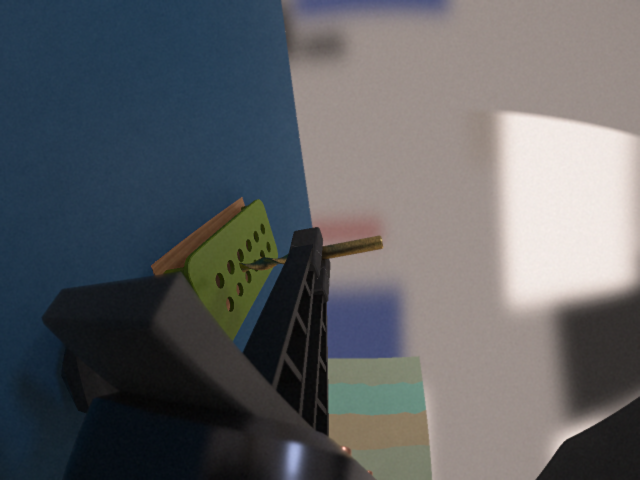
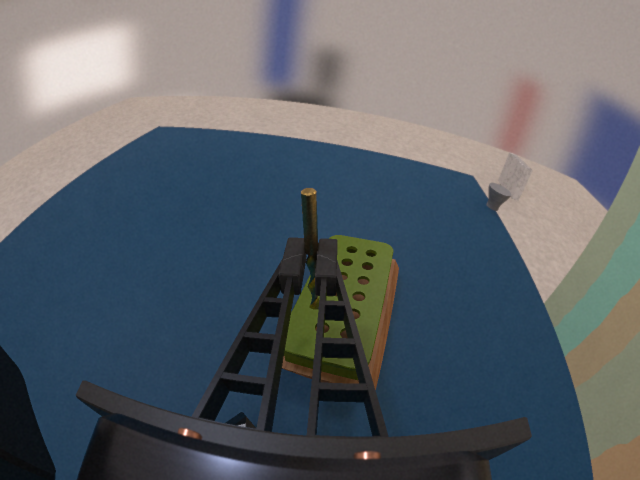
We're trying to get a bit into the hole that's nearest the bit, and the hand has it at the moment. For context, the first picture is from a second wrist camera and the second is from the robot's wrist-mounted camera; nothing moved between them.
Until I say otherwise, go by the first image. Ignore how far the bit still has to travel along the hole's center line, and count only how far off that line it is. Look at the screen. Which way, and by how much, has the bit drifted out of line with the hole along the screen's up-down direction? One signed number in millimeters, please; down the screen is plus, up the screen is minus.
-4 mm
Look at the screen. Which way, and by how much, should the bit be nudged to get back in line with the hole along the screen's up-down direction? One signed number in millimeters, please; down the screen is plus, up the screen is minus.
+4 mm
